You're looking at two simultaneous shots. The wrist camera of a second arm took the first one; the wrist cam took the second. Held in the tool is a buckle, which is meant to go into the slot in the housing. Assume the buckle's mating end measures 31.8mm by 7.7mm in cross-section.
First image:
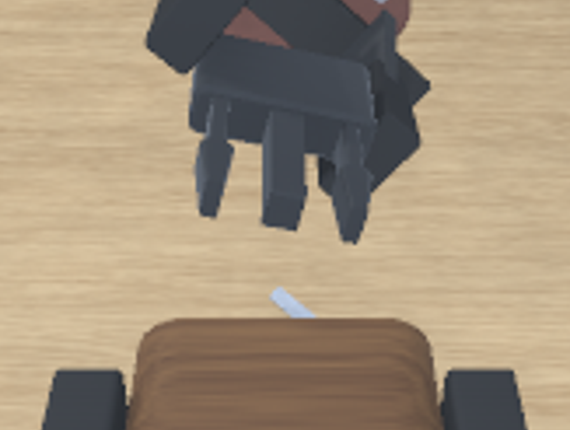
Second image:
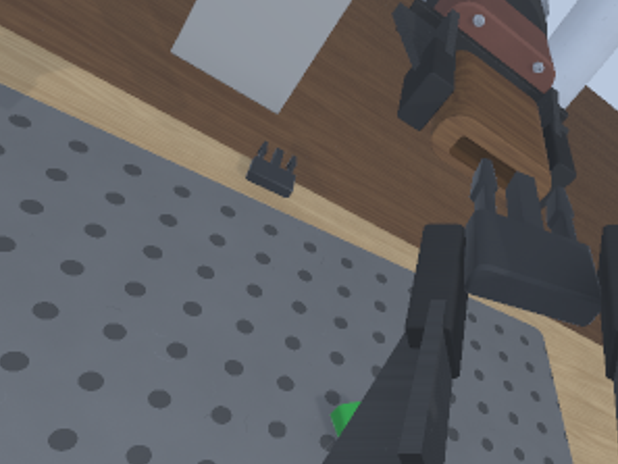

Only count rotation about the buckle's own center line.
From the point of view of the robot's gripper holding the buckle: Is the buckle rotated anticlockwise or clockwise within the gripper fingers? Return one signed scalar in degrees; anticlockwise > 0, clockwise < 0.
-28

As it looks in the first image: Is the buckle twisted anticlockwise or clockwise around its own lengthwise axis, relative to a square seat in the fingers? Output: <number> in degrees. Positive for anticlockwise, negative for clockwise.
+28

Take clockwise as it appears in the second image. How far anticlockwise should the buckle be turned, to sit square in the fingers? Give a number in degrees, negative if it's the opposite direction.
+28
